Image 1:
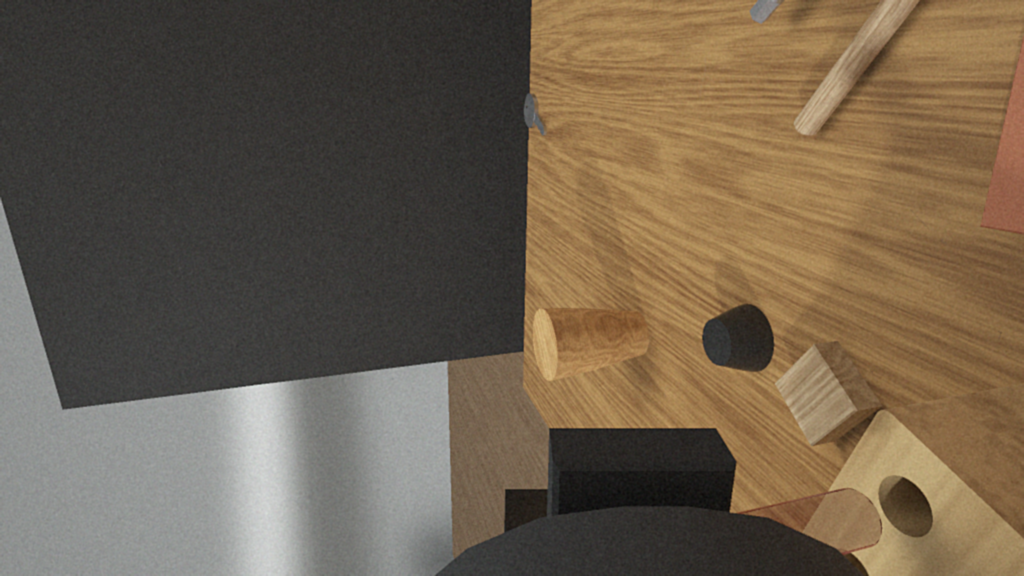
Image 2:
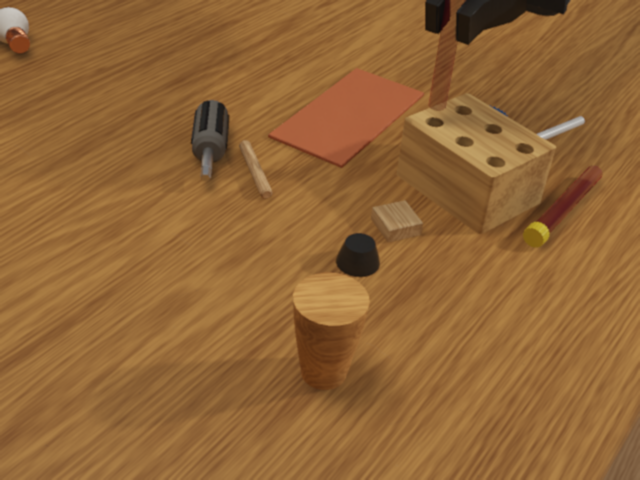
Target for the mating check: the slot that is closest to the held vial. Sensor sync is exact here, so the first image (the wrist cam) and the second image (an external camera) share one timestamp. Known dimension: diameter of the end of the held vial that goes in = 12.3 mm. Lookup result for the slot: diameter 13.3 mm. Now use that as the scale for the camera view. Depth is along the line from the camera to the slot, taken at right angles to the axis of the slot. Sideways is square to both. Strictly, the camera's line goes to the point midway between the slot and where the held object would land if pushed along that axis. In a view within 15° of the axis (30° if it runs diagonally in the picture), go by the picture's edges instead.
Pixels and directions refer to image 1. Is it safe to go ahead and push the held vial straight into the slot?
Yes. It's lined up and straight, so guide it straight in.
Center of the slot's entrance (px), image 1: [904, 505]
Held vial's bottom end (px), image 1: [859, 516]
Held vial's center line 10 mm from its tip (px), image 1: [822, 525]
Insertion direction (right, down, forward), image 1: [0.96, -0.09, 0.28]
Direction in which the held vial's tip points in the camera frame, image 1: [0.96, -0.09, 0.28]
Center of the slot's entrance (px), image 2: [434, 122]
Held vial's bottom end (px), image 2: [436, 106]
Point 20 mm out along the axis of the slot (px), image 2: [438, 97]
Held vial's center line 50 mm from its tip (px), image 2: [448, 41]
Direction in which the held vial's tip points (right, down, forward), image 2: [-0.07, 0.77, 0.63]
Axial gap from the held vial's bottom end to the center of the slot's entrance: 0.013 m
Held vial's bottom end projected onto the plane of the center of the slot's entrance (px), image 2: [434, 122]
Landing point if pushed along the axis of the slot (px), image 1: [904, 505]
